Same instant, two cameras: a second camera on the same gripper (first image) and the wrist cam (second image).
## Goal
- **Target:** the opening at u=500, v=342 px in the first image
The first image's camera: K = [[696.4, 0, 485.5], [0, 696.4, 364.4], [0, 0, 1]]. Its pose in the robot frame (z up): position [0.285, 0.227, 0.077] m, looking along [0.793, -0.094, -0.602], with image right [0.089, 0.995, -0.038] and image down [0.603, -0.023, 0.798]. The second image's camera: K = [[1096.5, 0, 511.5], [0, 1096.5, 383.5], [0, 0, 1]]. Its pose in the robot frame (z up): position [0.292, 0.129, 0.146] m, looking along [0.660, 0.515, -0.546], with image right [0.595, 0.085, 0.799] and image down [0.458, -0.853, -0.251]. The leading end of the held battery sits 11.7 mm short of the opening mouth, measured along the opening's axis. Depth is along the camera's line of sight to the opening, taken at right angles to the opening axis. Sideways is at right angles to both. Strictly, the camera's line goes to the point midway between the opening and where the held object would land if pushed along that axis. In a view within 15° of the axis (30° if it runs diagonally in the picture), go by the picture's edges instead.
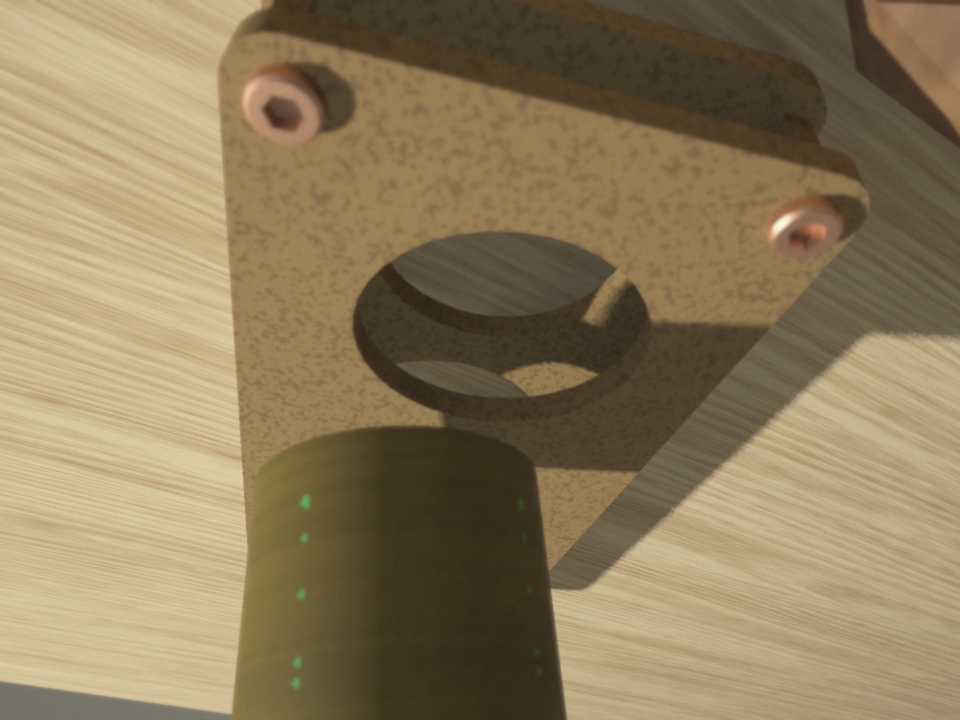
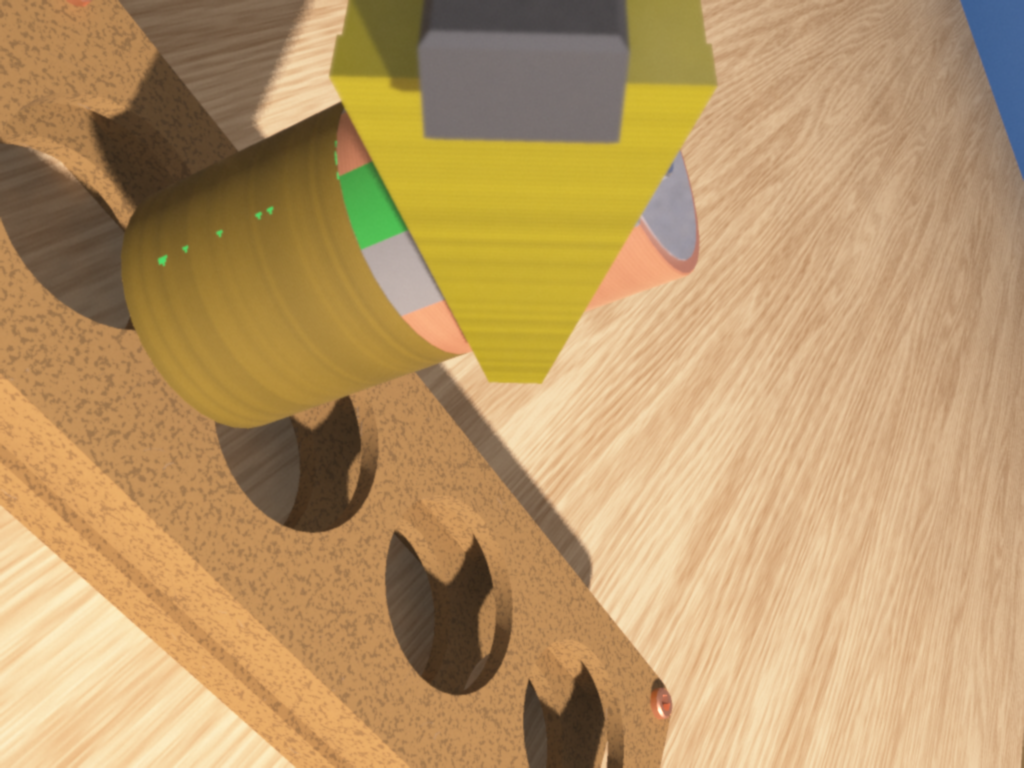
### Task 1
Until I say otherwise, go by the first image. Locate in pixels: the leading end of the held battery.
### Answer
[399, 484]
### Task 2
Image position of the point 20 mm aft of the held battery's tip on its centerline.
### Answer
[401, 664]
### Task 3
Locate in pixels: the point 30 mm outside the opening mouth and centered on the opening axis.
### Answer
[492, 606]
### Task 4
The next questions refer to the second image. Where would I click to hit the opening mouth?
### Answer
[113, 210]
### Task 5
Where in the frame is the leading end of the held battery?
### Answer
[217, 308]
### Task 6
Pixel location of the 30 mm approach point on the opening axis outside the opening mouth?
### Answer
[262, 127]
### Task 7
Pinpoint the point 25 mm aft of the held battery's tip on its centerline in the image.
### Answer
[371, 243]
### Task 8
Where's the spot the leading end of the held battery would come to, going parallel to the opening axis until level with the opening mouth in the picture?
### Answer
[161, 332]
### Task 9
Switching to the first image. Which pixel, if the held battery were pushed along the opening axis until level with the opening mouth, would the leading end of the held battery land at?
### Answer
[409, 403]
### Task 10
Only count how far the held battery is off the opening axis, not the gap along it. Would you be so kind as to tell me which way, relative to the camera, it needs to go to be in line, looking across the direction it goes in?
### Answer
Toward the camera
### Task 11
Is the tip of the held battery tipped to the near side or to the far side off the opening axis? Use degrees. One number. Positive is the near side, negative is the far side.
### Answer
5
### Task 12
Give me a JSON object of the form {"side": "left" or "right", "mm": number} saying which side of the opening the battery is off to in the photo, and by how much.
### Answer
{"side": "left", "mm": 10.5}
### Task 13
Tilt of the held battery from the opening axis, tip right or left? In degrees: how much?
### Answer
Left, 7 degrees
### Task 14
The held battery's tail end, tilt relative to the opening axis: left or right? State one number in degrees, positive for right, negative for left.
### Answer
7
